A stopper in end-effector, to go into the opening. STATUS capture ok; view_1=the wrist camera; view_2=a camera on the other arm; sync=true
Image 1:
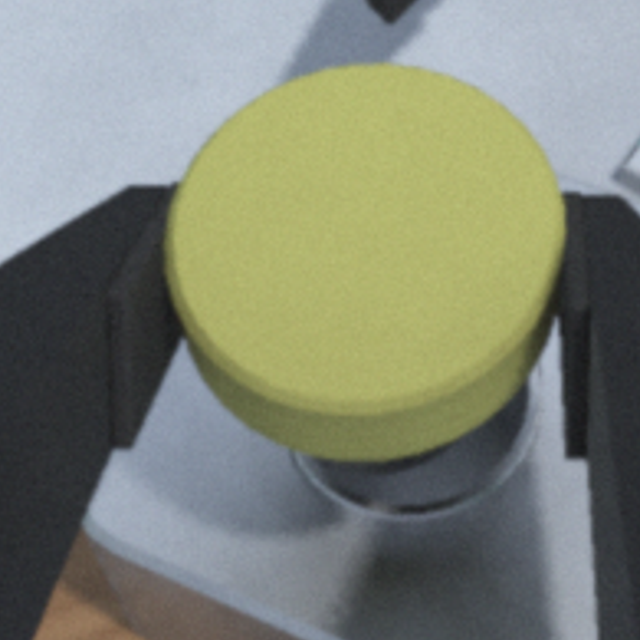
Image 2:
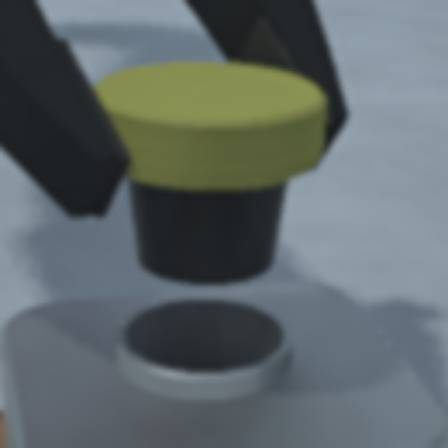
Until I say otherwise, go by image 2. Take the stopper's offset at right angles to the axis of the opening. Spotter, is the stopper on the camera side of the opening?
No
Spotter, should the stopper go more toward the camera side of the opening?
Yes
